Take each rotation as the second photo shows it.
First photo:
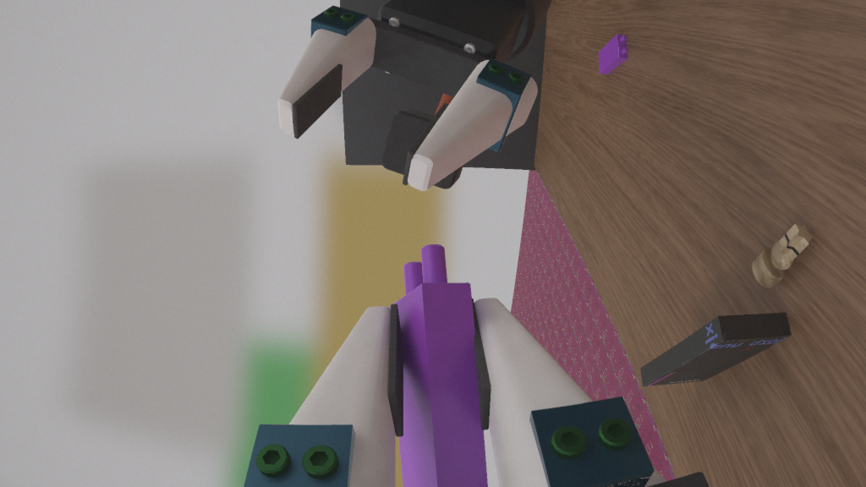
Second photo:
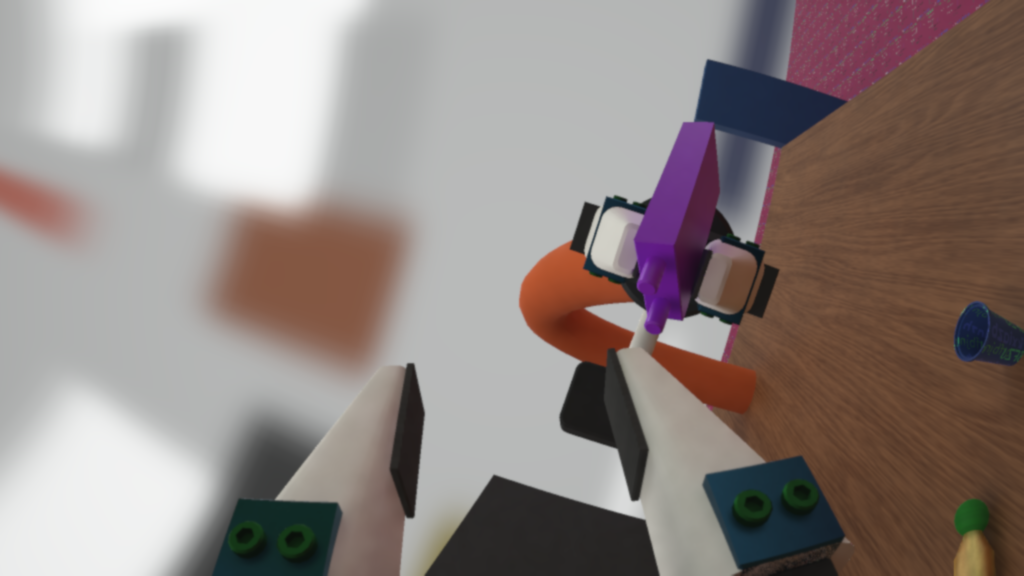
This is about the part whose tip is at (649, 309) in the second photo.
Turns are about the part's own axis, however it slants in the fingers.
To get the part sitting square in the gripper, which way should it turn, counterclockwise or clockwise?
Clockwise
